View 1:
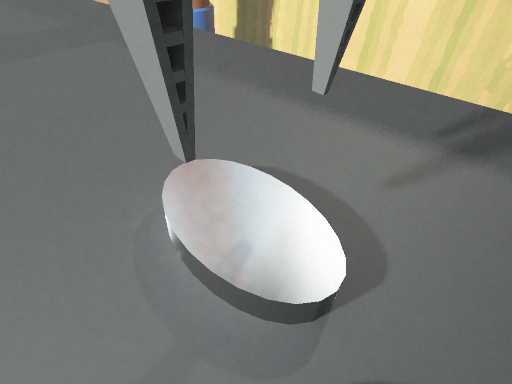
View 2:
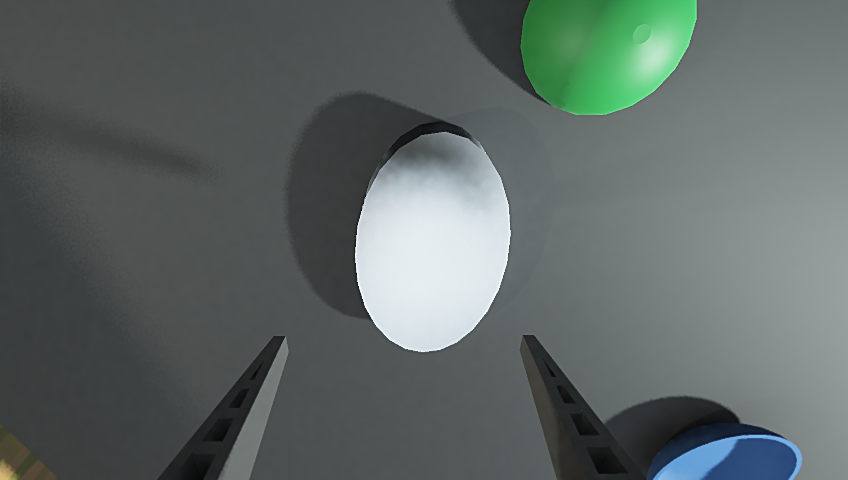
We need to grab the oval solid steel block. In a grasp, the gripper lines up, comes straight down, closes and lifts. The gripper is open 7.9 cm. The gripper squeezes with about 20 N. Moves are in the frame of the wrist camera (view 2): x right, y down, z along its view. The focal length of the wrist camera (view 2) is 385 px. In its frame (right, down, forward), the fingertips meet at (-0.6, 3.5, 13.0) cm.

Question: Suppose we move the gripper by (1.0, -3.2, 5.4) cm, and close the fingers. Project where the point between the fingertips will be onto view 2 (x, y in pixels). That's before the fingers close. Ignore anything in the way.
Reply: (431, 245)

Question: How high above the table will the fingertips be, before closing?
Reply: 0.6 cm

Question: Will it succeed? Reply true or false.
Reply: true

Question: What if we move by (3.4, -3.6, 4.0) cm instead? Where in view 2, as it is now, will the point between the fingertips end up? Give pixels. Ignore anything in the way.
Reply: (487, 238)

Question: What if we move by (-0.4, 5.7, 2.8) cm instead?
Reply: (398, 462)

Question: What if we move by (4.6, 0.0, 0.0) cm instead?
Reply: (541, 343)

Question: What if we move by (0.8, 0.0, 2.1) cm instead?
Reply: (428, 328)

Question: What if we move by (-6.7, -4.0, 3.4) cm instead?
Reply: (252, 228)

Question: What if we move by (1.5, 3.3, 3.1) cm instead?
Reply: (444, 401)
